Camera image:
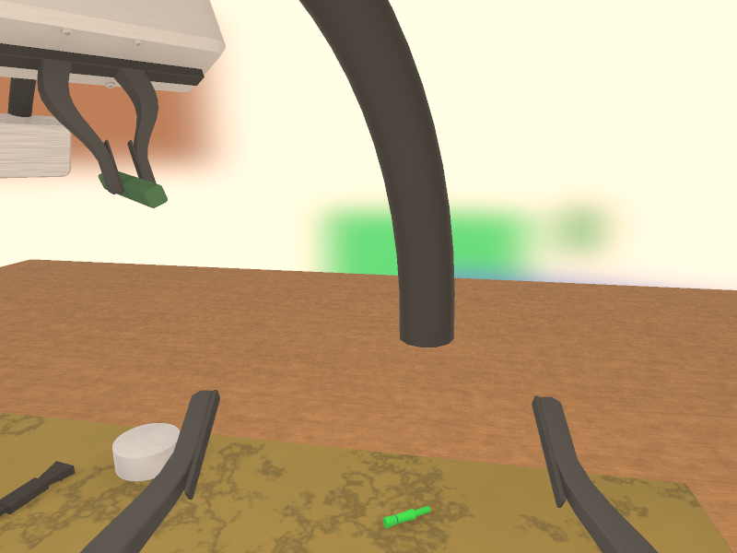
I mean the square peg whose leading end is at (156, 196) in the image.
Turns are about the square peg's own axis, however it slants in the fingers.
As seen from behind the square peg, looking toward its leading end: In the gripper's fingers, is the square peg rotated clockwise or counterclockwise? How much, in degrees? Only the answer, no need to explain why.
22° clockwise
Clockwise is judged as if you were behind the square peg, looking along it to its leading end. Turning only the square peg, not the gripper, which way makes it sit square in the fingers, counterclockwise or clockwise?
Counterclockwise
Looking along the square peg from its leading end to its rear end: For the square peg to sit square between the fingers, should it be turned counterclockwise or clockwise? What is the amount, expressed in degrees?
22° clockwise
